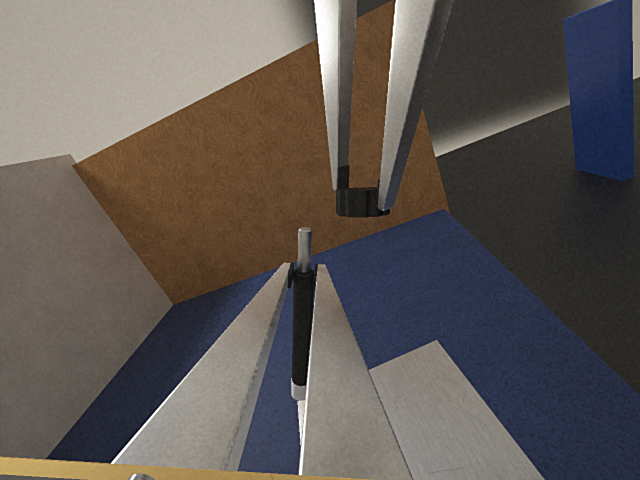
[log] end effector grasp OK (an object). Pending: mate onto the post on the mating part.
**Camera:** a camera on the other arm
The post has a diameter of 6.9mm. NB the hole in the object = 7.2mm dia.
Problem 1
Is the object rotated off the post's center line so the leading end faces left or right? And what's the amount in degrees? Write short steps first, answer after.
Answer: Leading end at (362, 213)
10 mm back along its center line: (362, 195)
If it were straight, that would be at (364, 195)
The difference has a component of 1.6 px left
At about 1.83 px/mm, that's 1.6 / 1.83 = 0.9 mm
Its rear end leans asin(0.9 / 10) = 5° that way, so its leading end points right
Final answer: Right, 5 degrees
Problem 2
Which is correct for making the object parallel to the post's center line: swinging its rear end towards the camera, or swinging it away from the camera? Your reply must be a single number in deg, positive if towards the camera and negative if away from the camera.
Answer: 6
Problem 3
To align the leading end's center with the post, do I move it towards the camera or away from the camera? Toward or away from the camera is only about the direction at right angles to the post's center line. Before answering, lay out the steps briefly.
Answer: Leading end at (362, 213), post at (305, 228)
Gap along the axis ≈ 4.0 mm
Pushed straight on, it lands at (362, 220)
Its miss has a component of 11.2 px away from the camera
Scale that way ≈ 0.51 px/mm
Offset = 11.2 / 0.51 = 22.0 mm
Final answer: Towards
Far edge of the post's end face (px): (305, 227)
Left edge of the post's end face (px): (300, 228)
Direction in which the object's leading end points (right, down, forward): [0.04, 0.97, 0.22]
